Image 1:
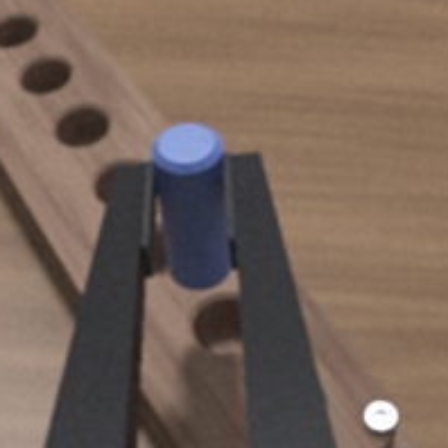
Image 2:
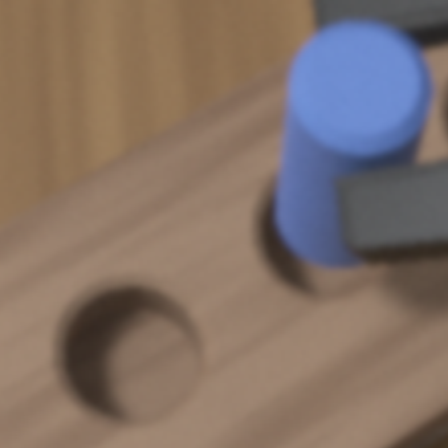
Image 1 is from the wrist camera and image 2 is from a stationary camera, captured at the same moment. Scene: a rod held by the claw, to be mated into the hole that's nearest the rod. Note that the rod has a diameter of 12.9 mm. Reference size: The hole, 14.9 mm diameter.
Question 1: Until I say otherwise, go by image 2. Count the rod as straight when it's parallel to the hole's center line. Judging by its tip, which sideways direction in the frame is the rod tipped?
Right
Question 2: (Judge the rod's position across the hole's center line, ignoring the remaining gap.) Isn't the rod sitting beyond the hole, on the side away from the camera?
No
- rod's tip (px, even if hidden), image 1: (200, 270)
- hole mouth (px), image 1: (226, 322)
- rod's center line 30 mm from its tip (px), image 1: (188, 165)
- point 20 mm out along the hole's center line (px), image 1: (218, 266)
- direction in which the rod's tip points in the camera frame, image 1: [0.08, 0.70, 0.71]
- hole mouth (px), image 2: (329, 229)
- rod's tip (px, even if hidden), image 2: (338, 213)
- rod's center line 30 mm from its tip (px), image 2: (358, 104)
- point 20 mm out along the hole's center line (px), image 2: (348, 170)
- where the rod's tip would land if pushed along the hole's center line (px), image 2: (322, 263)
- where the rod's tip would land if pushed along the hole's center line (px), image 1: (208, 320)
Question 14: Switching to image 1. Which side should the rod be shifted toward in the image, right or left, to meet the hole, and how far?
Right, 3.7 mm
